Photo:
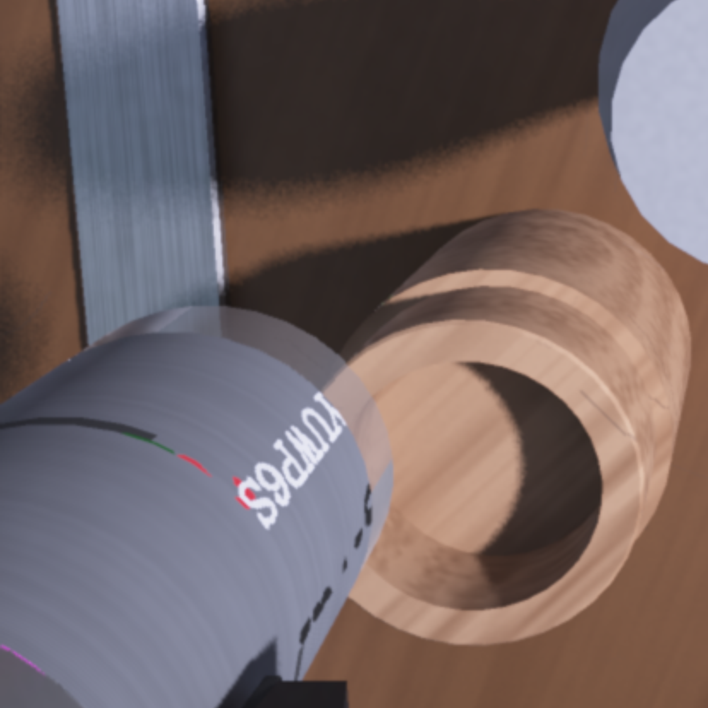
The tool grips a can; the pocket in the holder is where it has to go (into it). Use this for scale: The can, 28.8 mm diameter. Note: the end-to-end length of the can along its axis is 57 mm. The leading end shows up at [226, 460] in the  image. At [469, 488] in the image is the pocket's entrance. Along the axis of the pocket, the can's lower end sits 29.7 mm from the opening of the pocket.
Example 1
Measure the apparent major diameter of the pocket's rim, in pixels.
269
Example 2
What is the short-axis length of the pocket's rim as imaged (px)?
246
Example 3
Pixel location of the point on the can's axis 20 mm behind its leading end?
[109, 588]
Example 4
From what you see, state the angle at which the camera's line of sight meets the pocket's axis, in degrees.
29
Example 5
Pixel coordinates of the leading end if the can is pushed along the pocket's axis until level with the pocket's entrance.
[349, 342]
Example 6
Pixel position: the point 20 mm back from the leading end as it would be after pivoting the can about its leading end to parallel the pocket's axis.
[93, 588]
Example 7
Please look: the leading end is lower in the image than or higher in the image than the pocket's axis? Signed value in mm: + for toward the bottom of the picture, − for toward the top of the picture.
-17.2
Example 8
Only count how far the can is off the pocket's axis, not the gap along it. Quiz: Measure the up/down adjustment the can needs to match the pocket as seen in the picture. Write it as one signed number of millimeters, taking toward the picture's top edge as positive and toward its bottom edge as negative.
-17.2 mm
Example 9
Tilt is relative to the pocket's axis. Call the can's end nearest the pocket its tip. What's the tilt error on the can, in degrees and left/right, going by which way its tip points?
3° left
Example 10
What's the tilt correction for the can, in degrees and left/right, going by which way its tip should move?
3° right
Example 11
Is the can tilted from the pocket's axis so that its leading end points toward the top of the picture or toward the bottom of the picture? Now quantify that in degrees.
0°
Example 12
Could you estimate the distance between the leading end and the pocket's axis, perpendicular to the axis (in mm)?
21.1
